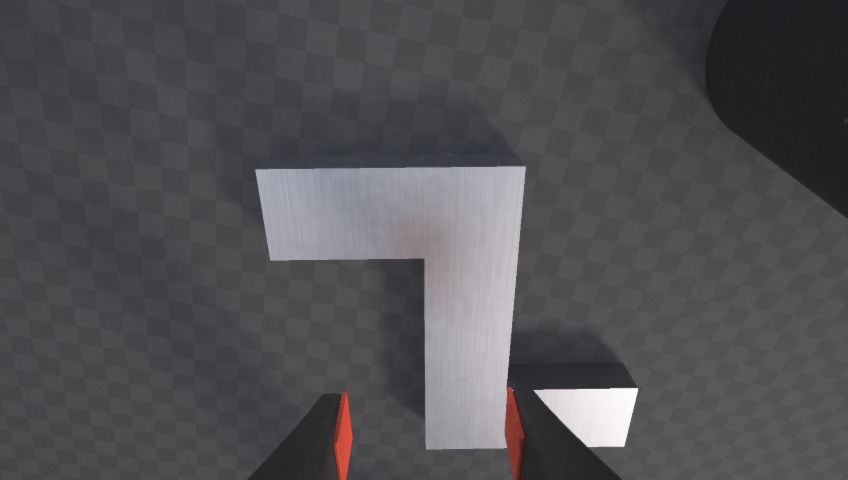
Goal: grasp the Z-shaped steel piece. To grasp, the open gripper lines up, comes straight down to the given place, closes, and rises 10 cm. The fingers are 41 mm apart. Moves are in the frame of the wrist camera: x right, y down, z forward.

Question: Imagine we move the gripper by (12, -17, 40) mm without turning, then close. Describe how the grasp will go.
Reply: It's held firmly, and lifts cleanly.
